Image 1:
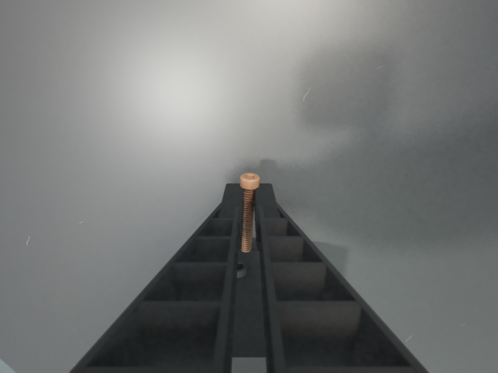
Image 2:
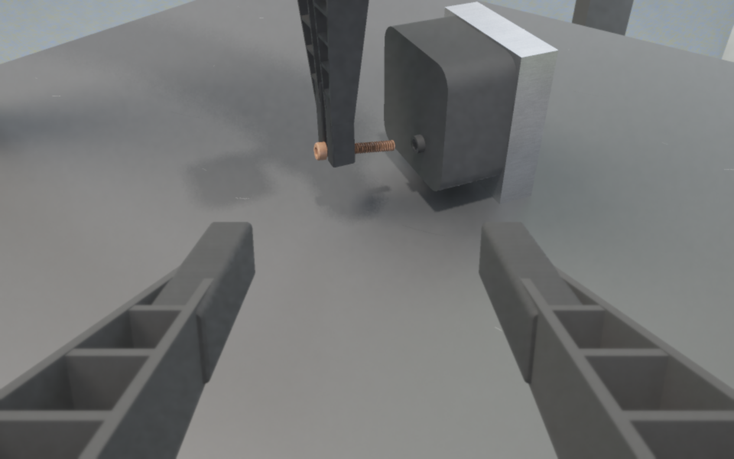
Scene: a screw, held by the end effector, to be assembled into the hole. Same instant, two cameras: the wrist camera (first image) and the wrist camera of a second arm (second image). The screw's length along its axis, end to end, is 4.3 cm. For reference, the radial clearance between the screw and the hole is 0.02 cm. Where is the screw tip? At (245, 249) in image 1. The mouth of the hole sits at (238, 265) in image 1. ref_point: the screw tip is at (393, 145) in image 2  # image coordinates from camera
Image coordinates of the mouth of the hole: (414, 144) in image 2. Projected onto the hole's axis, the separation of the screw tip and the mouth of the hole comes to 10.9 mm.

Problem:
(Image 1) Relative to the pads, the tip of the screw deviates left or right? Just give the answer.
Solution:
left

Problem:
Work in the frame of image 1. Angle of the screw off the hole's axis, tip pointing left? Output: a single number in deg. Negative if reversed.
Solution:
2.7

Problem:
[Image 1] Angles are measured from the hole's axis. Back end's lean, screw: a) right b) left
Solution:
a

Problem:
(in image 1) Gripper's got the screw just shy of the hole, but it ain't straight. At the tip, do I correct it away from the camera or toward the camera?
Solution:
Toward

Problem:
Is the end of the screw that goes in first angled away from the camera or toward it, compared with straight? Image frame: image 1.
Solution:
away
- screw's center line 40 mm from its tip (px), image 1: (249, 182)
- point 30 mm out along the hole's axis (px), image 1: (237, 217)
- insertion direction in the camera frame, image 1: [0.00, 0.94, 0.33]
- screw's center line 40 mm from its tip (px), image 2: (322, 151)
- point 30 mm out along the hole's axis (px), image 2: (363, 156)
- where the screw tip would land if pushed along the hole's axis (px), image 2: (411, 141)
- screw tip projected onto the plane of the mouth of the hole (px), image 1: (245, 265)
